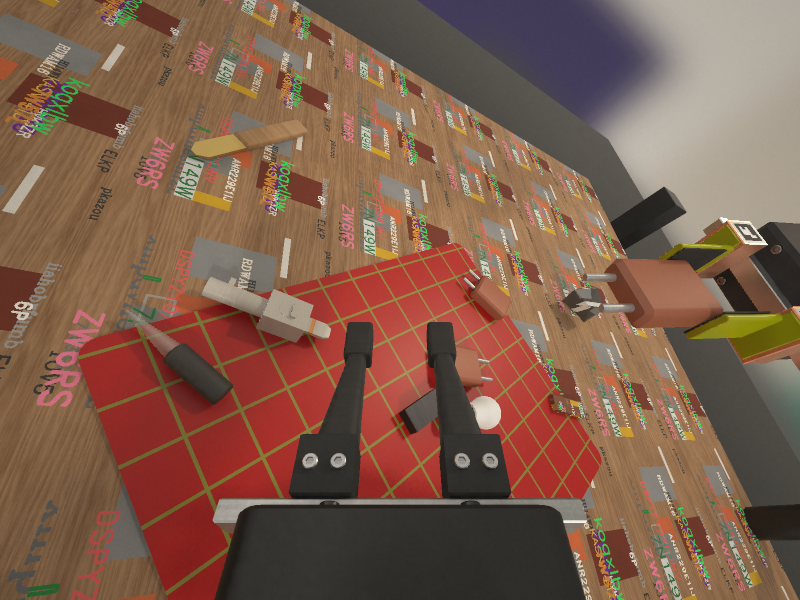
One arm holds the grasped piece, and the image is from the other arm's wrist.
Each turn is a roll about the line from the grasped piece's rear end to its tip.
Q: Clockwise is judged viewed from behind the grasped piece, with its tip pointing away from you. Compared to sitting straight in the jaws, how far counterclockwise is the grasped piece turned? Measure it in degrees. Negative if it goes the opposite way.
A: -5

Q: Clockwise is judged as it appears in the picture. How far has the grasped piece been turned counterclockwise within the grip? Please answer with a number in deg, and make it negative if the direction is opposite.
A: 5

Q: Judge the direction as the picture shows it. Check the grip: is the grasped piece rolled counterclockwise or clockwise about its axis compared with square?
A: Counterclockwise
